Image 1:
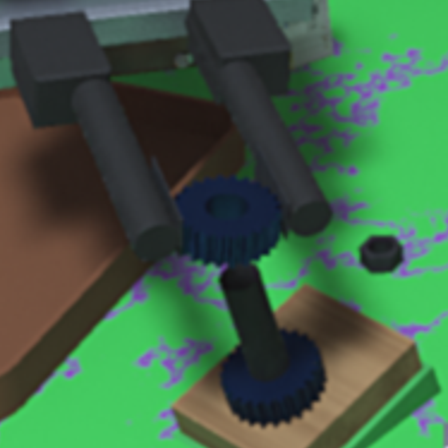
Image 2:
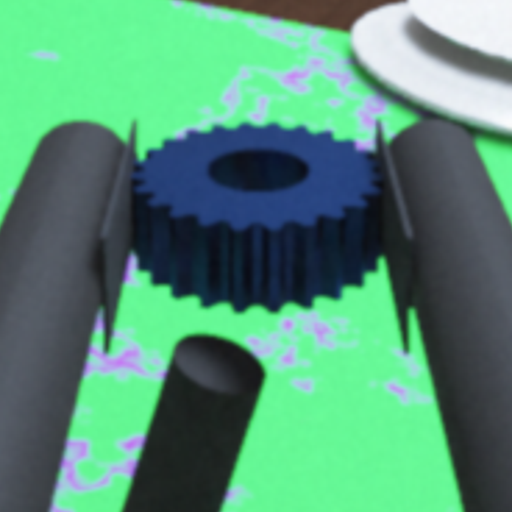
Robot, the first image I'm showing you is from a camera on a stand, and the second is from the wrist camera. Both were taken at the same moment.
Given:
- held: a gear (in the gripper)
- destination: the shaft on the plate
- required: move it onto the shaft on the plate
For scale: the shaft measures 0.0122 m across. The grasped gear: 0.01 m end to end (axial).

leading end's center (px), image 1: [225, 235]
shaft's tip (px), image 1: [239, 275]
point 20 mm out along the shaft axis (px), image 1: [222, 225]
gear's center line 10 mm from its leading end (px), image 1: [226, 206]
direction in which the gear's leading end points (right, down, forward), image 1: [-0.11, 0.87, 0.47]
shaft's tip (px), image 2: [219, 362]
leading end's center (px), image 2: [258, 246]
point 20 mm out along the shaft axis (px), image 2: [267, 217]
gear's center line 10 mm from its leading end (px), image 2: [258, 169]
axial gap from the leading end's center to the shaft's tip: 16.1 mm
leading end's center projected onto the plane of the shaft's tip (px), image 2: [219, 362]
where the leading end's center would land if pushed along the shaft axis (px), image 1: [239, 275]
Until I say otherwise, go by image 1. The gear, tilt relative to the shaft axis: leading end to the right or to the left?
left
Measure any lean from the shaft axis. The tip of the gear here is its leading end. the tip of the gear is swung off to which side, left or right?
left
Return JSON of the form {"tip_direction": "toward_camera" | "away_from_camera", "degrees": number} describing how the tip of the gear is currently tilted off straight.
{"tip_direction": "toward_camera", "degrees": 3}
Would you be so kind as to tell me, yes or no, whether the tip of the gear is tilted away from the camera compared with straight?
No
